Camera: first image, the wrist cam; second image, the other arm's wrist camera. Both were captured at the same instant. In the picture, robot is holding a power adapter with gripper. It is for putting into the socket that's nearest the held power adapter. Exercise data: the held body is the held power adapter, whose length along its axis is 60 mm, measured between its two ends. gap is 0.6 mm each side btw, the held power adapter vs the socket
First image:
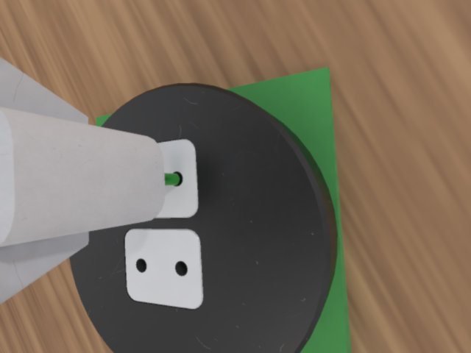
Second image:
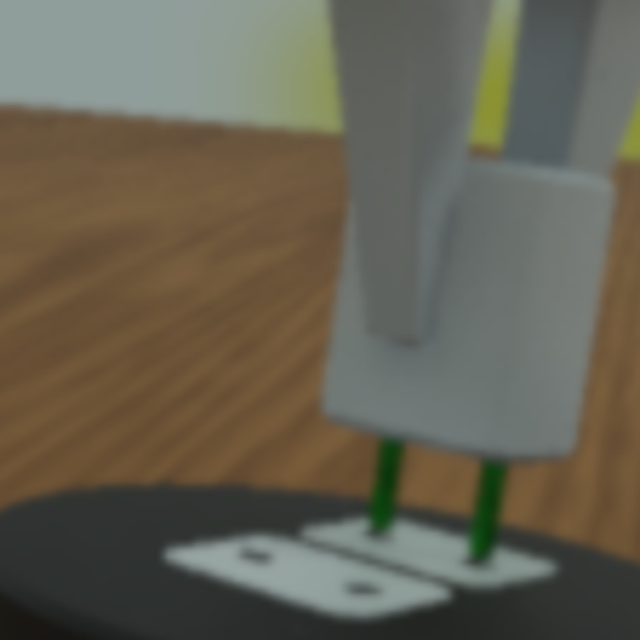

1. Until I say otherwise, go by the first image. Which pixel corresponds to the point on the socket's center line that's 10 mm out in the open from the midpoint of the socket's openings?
x=137, y=180

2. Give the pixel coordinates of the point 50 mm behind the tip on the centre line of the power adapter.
x=5, y=180

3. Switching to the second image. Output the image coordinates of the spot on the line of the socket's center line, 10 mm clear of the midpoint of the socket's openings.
x=436, y=487

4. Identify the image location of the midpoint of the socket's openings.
x=427, y=549

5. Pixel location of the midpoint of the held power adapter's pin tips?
x=428, y=543

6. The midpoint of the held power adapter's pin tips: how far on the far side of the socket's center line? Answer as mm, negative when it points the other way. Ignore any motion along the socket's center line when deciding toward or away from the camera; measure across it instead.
-0.2

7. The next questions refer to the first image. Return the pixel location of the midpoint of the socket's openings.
x=156, y=180

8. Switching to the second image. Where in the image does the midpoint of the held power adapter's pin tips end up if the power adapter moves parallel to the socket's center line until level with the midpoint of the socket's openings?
x=427, y=549

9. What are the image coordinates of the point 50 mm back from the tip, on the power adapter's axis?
x=476, y=227

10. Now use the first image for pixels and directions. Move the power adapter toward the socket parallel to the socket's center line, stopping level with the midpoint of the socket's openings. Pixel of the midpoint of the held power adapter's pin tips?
x=156, y=180

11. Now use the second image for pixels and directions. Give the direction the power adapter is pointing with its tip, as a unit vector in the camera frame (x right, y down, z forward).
[-0.14, 0.98, 0.12]

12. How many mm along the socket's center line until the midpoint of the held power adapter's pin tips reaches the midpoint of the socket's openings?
1.1 mm

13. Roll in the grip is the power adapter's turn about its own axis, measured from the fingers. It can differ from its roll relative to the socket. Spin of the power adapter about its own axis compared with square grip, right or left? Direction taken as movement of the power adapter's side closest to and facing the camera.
right

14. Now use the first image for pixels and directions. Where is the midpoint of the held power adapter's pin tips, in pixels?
x=154, y=180
